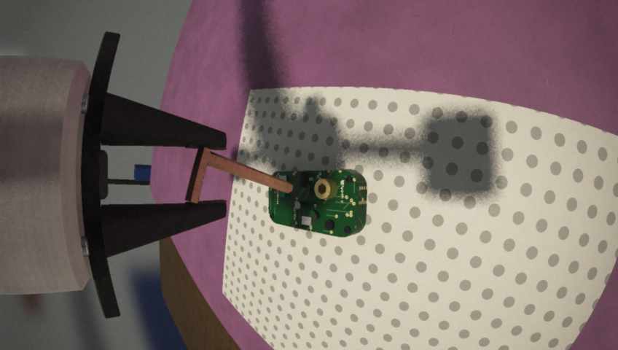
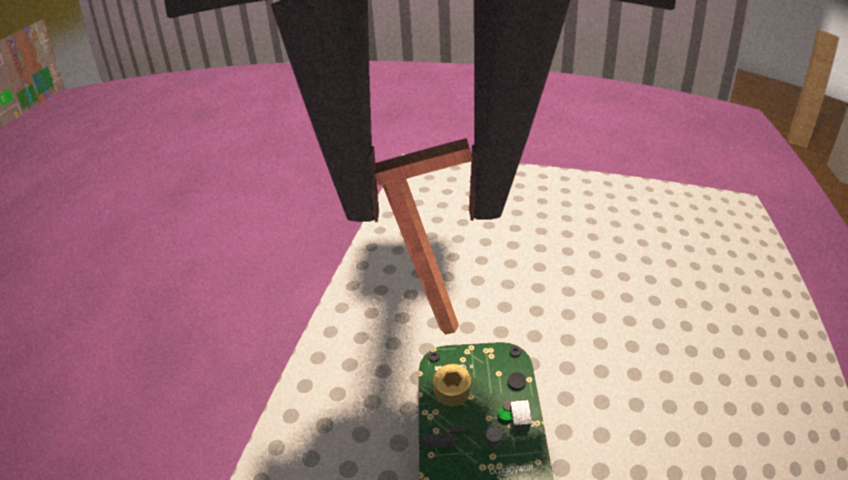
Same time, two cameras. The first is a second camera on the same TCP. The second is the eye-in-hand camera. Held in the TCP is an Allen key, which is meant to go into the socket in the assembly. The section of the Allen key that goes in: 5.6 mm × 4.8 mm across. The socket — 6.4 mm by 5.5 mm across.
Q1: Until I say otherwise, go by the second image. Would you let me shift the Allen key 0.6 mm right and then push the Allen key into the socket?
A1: Not yet. Tilt the Allen key's back end 14.0° right and 3.9° toward the camera, pivoting on its tip. Then make that move, and slide it straight in.
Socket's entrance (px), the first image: (321, 188)
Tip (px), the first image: (289, 188)
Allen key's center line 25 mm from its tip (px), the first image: (251, 174)
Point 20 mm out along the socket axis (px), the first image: (297, 189)
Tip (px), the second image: (449, 328)
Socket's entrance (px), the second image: (452, 378)
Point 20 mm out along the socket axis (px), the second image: (452, 341)
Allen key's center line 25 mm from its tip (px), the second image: (423, 259)
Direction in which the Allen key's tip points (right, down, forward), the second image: [0.29, 0.78, 0.55]
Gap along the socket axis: 25.8 mm
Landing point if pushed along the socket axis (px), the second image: (450, 378)
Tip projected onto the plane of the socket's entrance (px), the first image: (322, 188)
